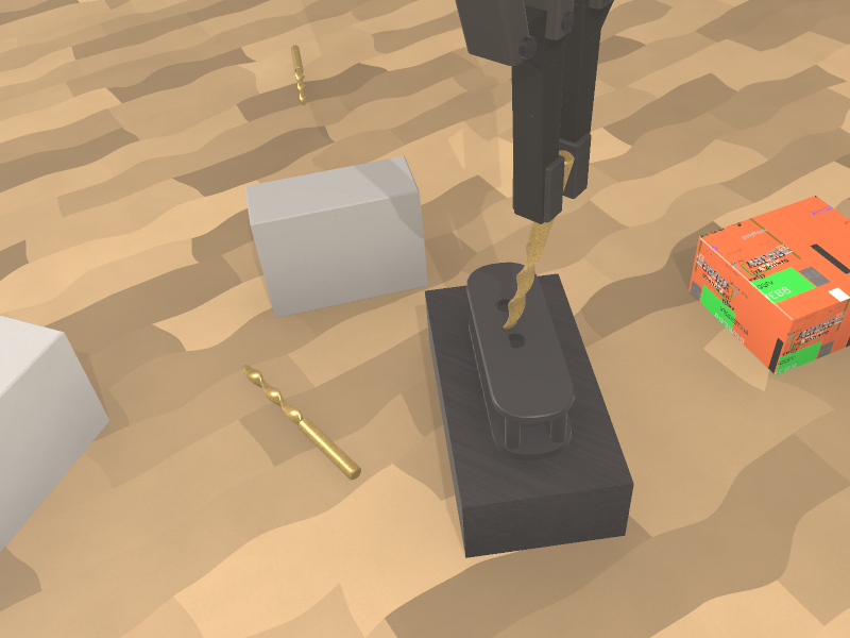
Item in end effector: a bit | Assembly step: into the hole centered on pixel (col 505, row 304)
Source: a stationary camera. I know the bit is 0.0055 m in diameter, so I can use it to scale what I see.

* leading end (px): [510, 324]
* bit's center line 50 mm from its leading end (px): [544, 218]
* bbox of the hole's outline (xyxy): [496, 298, 515, 311]
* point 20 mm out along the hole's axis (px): [505, 259]
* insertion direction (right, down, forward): [0.07, 0.72, 0.69]
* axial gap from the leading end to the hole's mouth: 1.9 mm
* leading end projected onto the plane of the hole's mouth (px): [510, 328]
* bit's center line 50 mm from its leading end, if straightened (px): [509, 201]

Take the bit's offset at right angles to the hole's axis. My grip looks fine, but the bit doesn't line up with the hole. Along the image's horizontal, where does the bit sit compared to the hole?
To the right of it.

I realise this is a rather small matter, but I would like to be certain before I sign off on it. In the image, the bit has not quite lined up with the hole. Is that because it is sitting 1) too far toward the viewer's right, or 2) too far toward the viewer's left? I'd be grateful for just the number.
1

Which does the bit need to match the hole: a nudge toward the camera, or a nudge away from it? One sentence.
It needs a nudge away from the camera.

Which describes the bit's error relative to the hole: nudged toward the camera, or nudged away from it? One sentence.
It's nudged toward the camera.

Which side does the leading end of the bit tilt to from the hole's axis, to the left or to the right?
left

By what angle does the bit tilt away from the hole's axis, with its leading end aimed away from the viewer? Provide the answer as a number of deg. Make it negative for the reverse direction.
8
